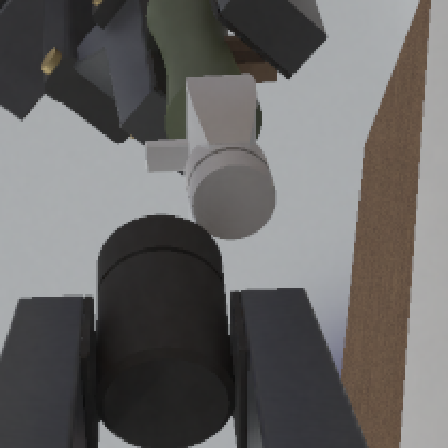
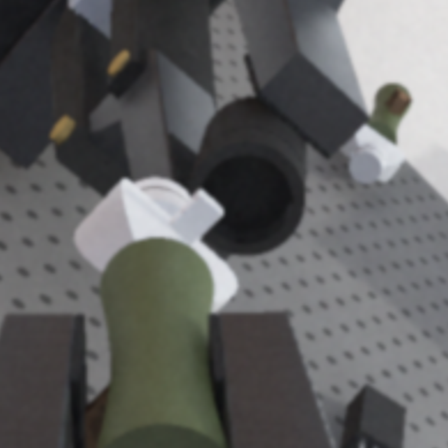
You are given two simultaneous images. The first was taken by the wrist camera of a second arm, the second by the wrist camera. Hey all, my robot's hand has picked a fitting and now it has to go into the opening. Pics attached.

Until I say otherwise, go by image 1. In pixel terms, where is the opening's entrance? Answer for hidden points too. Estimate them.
(159, 266)
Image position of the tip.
(233, 203)
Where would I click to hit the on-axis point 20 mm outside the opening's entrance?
(155, 174)
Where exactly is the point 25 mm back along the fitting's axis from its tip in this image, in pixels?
(212, 116)
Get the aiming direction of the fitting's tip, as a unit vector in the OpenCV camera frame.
[0.07, 0.59, -0.80]
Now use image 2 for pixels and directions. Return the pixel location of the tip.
(155, 215)
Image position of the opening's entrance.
(246, 200)
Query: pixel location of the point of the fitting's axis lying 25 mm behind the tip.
(157, 297)
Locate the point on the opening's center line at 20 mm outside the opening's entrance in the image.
(237, 254)
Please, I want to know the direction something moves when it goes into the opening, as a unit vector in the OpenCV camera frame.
[0.09, -0.47, 0.88]
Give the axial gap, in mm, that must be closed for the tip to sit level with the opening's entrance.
2.2 mm
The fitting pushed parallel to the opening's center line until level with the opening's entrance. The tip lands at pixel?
(157, 210)
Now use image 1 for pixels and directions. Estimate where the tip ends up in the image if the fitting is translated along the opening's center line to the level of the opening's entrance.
(235, 213)
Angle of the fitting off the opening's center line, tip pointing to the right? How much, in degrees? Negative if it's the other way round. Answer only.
3
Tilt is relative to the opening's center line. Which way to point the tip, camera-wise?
Away from the camera.
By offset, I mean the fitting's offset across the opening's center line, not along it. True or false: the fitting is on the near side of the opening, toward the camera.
True
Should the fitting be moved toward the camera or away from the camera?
away from the camera
